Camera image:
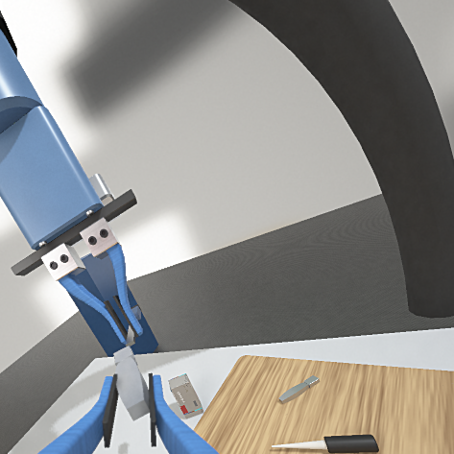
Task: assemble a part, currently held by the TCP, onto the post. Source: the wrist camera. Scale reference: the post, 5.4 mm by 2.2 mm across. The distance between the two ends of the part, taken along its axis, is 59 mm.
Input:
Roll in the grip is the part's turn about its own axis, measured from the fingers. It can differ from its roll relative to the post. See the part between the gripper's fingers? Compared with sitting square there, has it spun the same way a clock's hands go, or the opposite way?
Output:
It has spun the opposite way to a clock's hands, by 24°.

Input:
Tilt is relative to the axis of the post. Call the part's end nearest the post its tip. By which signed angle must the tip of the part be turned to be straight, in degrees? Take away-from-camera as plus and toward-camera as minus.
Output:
-6°

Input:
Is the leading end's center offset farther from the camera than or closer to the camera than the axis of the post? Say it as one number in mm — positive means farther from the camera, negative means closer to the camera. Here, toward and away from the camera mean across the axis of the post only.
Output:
2

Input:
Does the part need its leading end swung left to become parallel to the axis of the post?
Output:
no

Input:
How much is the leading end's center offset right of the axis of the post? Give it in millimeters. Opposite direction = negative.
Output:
-3
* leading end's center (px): [123, 354]
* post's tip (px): [130, 344]
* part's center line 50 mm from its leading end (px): [135, 397]
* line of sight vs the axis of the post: 21°
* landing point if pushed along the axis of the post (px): [125, 346]
